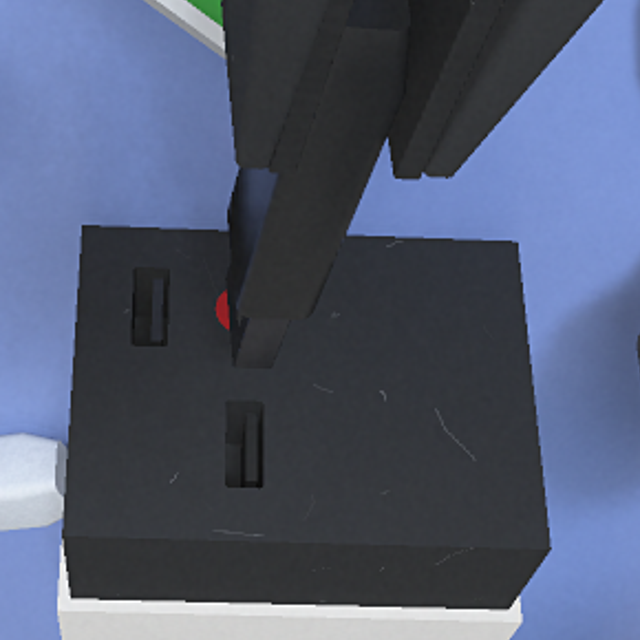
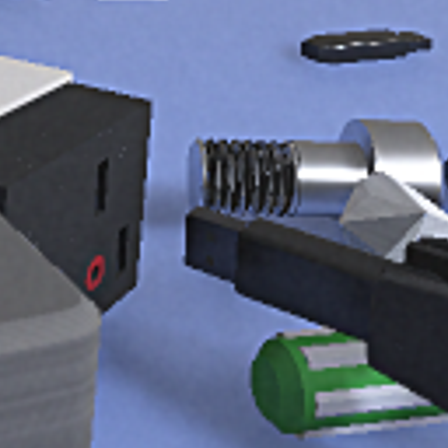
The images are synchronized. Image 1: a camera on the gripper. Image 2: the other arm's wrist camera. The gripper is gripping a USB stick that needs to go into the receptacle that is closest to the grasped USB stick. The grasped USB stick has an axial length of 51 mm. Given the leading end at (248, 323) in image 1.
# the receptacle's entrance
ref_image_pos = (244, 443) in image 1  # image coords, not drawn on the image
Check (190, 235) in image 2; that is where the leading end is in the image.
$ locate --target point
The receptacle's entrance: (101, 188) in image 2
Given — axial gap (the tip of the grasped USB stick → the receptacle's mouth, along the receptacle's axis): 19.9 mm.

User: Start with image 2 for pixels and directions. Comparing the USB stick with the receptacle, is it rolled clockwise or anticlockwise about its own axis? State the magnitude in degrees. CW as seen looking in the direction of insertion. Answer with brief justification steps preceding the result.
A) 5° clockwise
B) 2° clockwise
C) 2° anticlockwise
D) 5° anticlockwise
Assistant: Across its leading end, its midline runs from (189, 261) to (191, 208)
Matched to the receptacle, that would run from (188, 262) to (193, 207)
So it's rolled about 5° anticlockwise
Answer: D
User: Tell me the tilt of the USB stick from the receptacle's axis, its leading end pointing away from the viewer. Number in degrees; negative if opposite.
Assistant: +6
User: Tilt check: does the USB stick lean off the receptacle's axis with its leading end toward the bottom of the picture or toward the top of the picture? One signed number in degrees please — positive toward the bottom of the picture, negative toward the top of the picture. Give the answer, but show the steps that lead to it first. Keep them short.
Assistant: Leading end at (190, 235)
30 mm back along its center line: (336, 286)
If it were straight, that would be at (343, 281)
The difference has a component of 6.9 px toward the bottom of the picture
At about 5.46 px/mm, that's 6.9 / 5.46 = 1.3 mm
Its rear end leans asin(1.3 / 30) = 2° that way, so its leading end points toward the top of the picture
Answer: -2
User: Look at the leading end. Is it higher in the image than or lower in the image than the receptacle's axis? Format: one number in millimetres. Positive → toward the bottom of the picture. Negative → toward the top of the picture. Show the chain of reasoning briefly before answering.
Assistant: Leading end at (190, 235), receptacle at (101, 188)
Gap along the axis ≈ 19.9 mm
Pushed straight in, it lands at (101, 208)
Its miss has a component of 19.3 px toward the bottom of the picture
Scale that way ≈ 4.78 px/mm
Offset = 19.3 / 4.78 = 4.0 mm
Answer: +4.0
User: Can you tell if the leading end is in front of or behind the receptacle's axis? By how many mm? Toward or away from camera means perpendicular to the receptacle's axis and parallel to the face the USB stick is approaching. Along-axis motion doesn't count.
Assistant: Behind, 3.1 mm
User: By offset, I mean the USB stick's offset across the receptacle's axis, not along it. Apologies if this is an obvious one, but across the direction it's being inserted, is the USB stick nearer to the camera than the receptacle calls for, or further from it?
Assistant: further
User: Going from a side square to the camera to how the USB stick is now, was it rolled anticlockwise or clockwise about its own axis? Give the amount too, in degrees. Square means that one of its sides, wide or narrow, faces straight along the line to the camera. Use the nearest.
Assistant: Unclear from this view: somewhere between 18° anticlockwise and 45° anticlockwise. I'd look again from closer, or from another side.
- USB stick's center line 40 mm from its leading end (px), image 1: (332, 78)
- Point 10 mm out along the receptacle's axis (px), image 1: (250, 404)
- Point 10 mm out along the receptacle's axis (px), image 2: (145, 201)
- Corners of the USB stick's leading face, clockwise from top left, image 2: (185, 213), (197, 204), (195, 256), (183, 265)
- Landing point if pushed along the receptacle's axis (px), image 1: (237, 408)
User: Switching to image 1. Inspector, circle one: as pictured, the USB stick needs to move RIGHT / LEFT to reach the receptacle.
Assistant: Right
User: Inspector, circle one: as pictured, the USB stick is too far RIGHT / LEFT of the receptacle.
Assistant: Left
